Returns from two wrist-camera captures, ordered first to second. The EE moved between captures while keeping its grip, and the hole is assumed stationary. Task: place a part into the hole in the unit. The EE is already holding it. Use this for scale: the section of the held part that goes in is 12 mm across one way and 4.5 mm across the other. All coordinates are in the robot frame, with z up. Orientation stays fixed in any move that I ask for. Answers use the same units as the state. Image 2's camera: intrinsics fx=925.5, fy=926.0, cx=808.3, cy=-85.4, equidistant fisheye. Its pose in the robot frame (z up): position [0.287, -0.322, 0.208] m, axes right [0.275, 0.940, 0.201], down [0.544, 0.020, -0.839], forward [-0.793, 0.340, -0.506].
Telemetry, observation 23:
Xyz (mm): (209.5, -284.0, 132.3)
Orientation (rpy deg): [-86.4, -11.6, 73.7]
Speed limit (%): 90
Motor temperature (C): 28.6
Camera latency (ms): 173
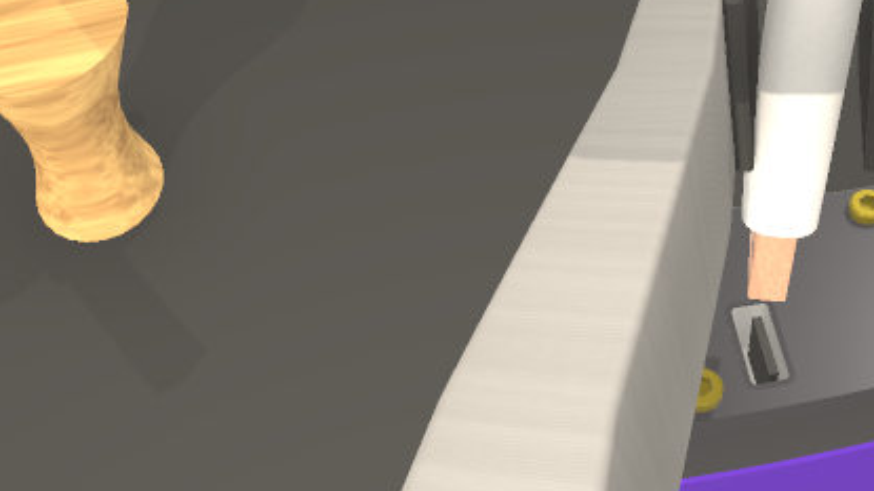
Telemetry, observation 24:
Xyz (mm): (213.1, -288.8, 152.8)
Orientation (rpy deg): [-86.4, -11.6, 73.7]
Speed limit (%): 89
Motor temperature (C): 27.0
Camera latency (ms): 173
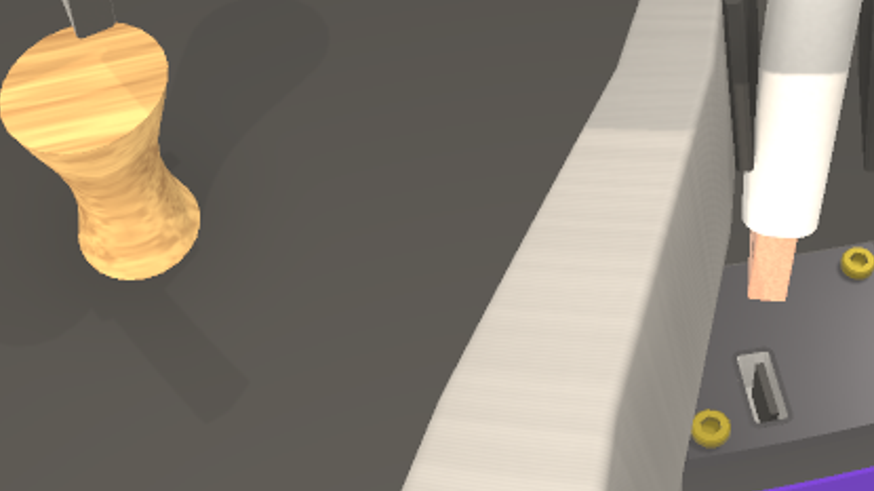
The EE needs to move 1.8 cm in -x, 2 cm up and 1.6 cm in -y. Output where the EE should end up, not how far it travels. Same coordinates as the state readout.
(195.1, -304.8, 172.8)
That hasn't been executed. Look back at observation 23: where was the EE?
(209.5, -284.0, 132.3)
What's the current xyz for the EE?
(213.1, -288.8, 152.8)
